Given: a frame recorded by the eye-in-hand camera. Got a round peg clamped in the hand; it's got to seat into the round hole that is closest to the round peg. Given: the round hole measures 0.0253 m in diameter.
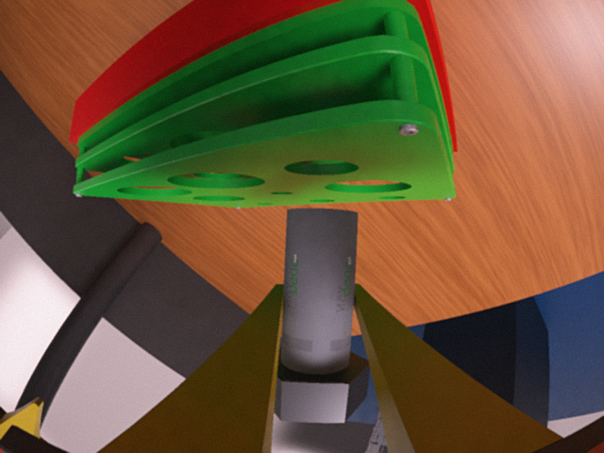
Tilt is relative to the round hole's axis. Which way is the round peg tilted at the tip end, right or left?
Right
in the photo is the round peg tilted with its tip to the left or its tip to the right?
right
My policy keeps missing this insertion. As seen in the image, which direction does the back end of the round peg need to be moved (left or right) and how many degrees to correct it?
Right, 2 degrees
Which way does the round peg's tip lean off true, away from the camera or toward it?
Away
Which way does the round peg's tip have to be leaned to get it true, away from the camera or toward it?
Toward
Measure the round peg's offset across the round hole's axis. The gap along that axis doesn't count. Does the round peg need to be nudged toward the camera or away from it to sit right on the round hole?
Away from it
